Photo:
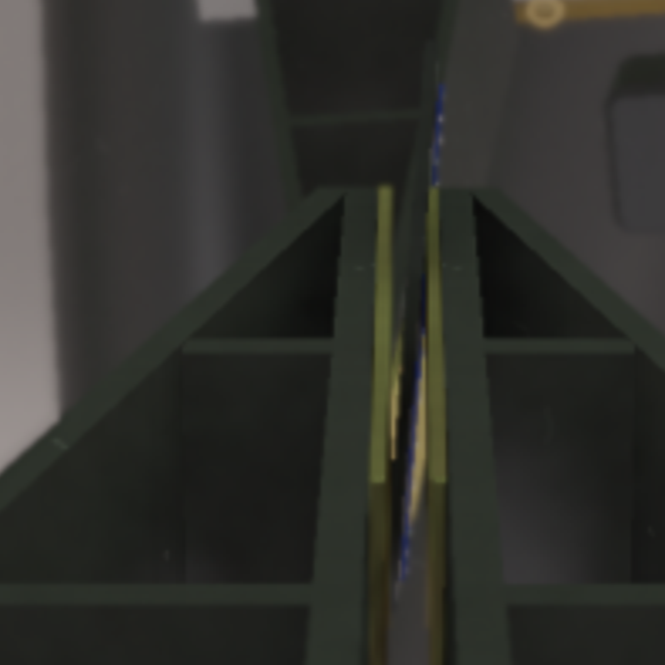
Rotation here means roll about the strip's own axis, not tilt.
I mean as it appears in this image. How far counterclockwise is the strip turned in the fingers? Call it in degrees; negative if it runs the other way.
-4
